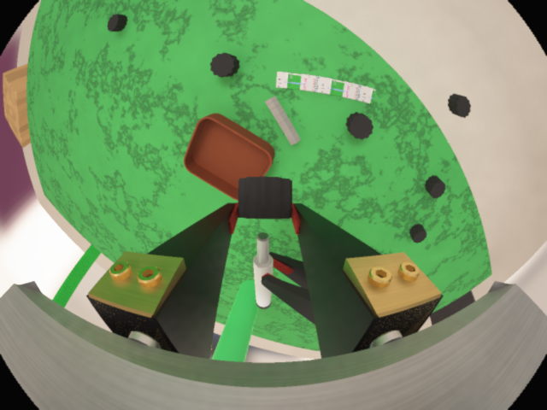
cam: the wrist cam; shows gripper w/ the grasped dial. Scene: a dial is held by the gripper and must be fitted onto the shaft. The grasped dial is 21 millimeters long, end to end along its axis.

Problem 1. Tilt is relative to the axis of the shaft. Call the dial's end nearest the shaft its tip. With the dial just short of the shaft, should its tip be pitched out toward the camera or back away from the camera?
Back away from the camera

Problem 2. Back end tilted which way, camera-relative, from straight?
Away from the camera.

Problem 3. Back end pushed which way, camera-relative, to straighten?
Toward the camera.

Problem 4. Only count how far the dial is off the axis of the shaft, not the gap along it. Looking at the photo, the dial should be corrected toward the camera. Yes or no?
No

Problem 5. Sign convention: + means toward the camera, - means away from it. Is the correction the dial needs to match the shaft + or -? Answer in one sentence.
The correction is -.

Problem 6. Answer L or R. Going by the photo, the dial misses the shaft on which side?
R

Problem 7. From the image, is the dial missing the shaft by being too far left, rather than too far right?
No
